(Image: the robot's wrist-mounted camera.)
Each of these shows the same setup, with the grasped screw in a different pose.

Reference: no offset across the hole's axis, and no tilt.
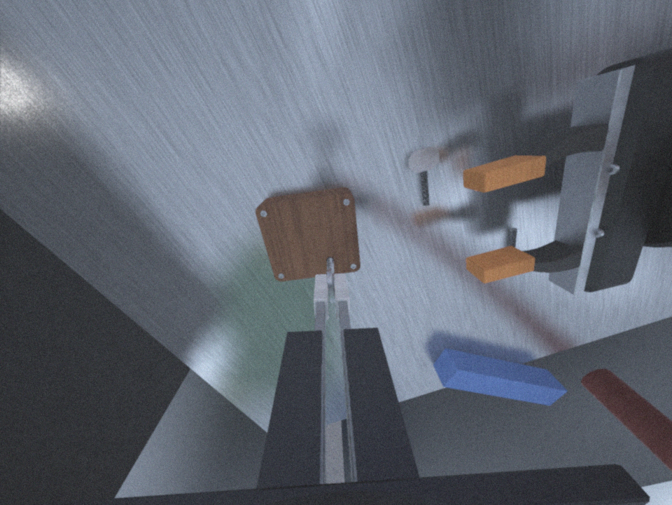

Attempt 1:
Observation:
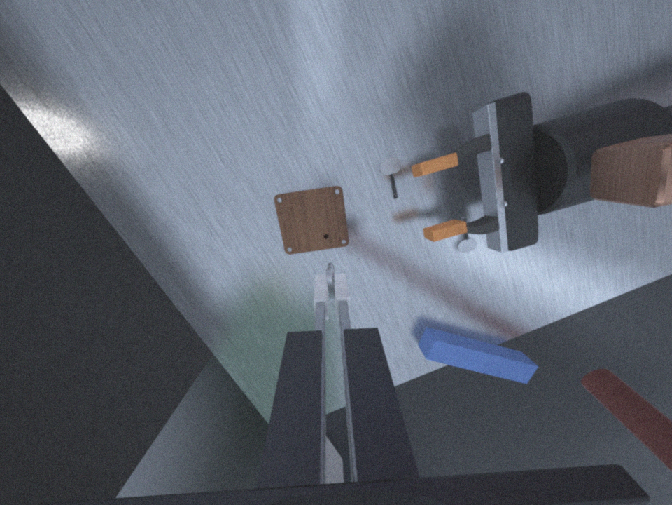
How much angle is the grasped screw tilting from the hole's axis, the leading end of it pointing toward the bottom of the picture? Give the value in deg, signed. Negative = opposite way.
-2

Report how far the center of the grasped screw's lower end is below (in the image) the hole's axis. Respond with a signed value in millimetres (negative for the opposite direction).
8.0

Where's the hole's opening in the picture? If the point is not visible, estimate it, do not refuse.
(326, 236)

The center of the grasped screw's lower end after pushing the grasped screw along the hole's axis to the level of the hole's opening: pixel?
(329, 244)

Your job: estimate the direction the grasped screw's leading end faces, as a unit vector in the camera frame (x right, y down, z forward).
[-0.03, -0.32, 0.95]

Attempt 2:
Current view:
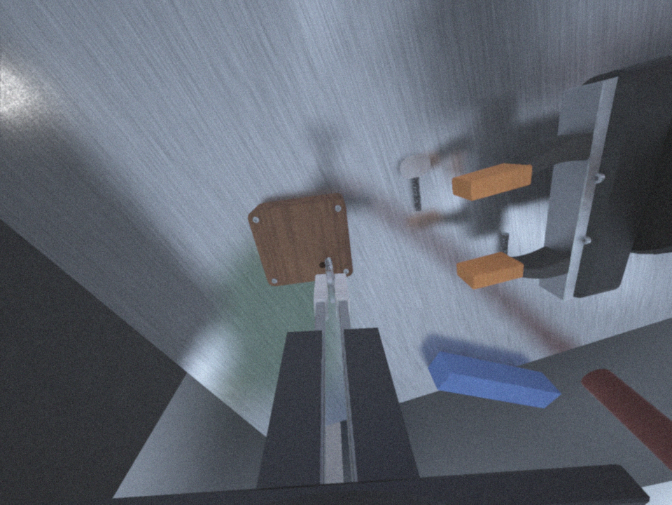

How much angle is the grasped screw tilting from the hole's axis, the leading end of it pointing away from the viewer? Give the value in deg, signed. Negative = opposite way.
0

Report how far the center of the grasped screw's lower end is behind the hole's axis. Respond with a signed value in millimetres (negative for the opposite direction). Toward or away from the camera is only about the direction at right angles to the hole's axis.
-4.2

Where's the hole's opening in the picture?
(322, 265)

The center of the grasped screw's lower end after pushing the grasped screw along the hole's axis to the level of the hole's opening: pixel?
(328, 260)

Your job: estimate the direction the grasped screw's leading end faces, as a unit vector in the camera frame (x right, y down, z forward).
[-0.08, -0.45, 0.89]

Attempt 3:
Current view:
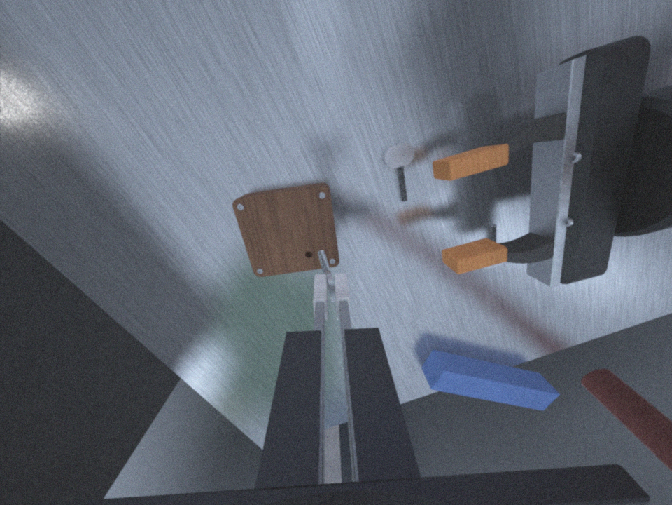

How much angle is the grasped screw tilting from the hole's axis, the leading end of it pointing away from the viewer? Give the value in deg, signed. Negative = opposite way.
-15

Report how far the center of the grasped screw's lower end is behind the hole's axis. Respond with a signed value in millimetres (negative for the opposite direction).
-4.7

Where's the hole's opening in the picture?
(308, 254)

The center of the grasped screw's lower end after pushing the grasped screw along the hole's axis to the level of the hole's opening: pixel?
(321, 250)

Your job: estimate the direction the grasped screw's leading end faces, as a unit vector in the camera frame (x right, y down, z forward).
[-0.22, -0.63, 0.75]

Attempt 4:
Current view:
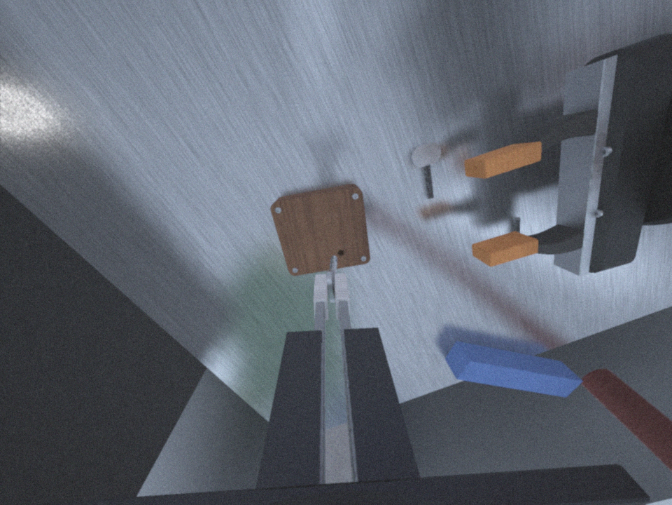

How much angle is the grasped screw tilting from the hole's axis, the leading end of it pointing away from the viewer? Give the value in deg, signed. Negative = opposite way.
-5

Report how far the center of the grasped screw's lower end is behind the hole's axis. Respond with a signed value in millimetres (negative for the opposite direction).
-1.0

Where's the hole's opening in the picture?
(341, 253)

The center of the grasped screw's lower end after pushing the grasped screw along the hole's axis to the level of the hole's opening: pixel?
(333, 252)

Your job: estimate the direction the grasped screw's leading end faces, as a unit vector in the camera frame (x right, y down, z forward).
[0.04, -0.49, 0.87]

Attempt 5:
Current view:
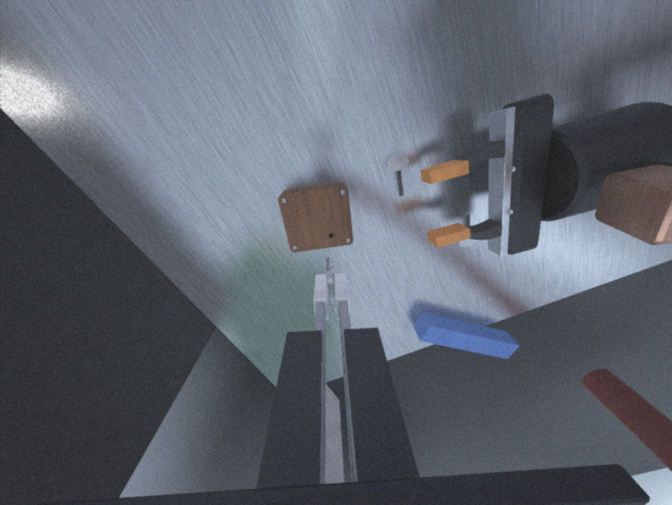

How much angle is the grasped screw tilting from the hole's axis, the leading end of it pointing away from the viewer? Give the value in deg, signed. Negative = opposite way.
0

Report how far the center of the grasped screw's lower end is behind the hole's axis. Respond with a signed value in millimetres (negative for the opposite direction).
-7.3

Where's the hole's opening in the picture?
(330, 235)

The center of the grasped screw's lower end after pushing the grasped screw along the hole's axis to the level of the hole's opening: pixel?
(327, 228)

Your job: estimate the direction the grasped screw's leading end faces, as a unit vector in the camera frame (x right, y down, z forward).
[-0.06, -0.45, 0.89]

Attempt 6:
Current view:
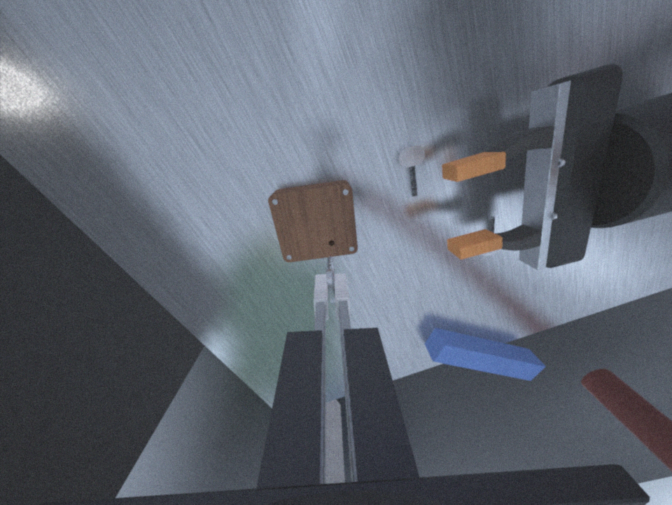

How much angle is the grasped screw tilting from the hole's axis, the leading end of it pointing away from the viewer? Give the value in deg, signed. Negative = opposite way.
-2

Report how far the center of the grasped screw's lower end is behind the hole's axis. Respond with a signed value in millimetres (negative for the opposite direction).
-0.6

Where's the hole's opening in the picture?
(331, 243)

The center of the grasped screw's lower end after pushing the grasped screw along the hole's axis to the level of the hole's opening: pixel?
(329, 242)

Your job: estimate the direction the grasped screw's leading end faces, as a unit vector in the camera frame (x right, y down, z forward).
[-0.03, -0.47, 0.88]
